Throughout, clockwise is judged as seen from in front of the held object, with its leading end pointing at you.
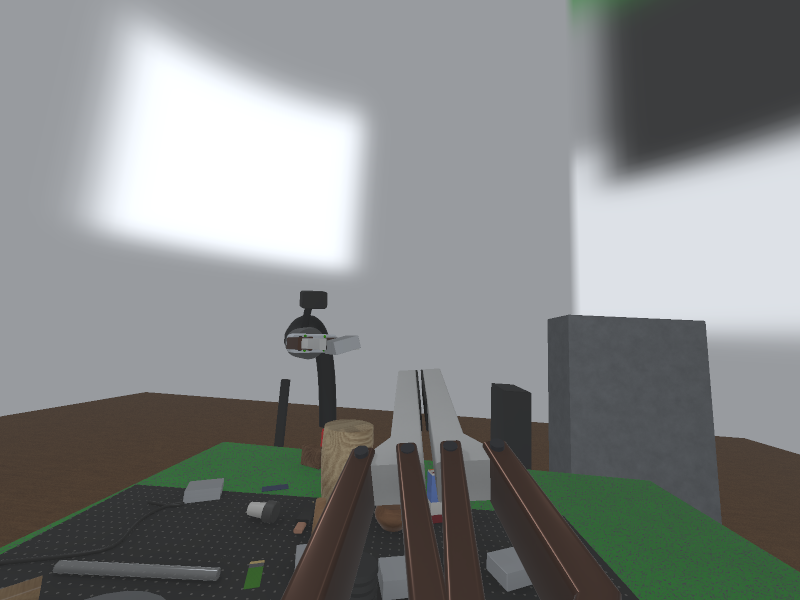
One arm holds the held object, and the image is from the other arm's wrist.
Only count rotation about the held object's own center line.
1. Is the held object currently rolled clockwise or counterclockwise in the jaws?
counterclockwise
